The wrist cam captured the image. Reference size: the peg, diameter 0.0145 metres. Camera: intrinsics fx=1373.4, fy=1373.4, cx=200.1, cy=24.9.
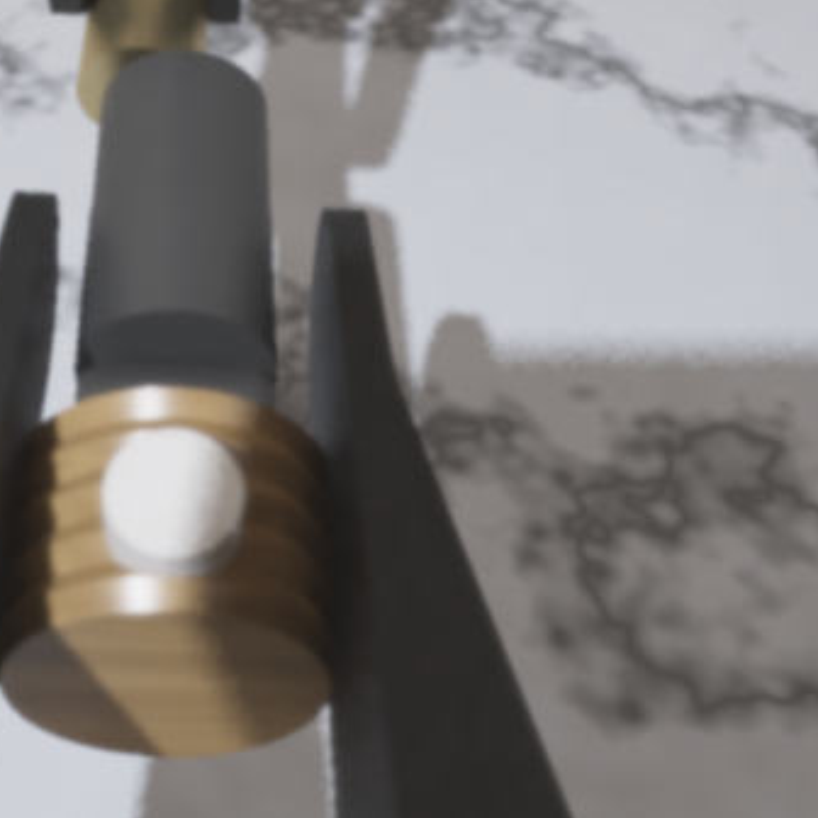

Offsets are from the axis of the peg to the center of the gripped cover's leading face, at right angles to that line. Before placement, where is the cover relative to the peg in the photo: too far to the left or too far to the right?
It's too far to the right.
